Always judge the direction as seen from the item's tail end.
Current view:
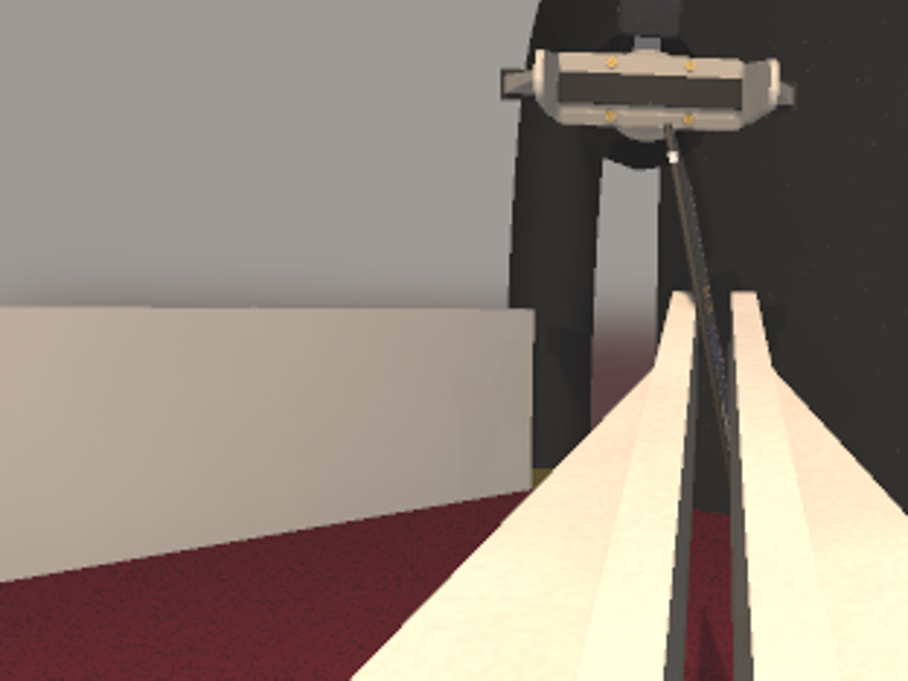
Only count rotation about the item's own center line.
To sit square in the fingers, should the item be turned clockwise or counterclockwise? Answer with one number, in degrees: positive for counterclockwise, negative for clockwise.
-11
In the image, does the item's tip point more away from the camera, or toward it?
away
